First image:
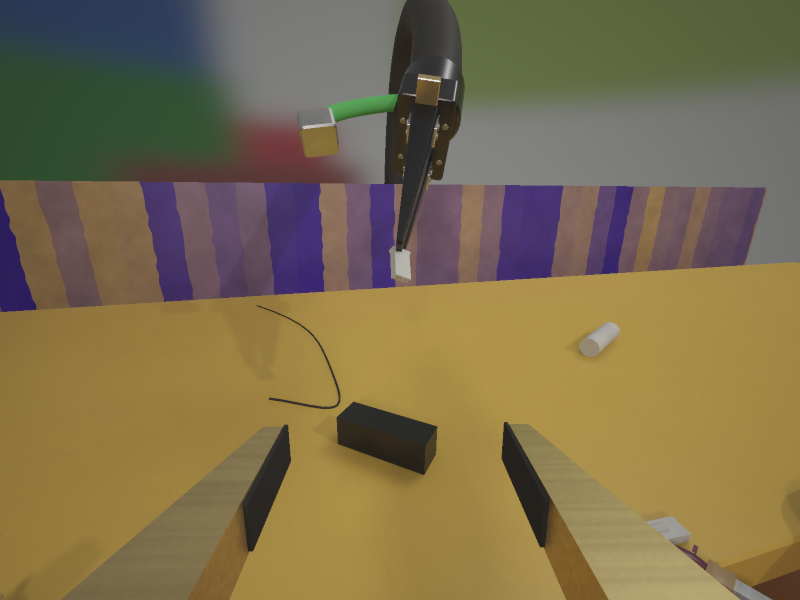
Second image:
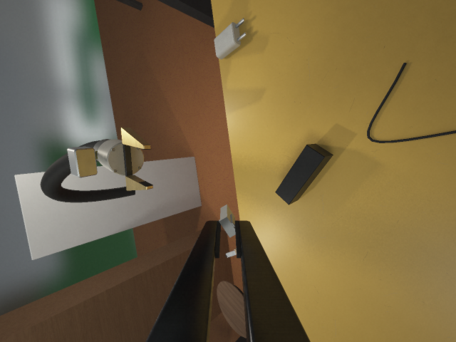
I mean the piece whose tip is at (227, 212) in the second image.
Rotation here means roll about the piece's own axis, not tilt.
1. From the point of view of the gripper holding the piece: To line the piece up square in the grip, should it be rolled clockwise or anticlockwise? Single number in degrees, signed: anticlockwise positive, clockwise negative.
-31.3
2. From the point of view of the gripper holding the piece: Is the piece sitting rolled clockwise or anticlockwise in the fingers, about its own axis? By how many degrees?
Anticlockwise, 31.3°
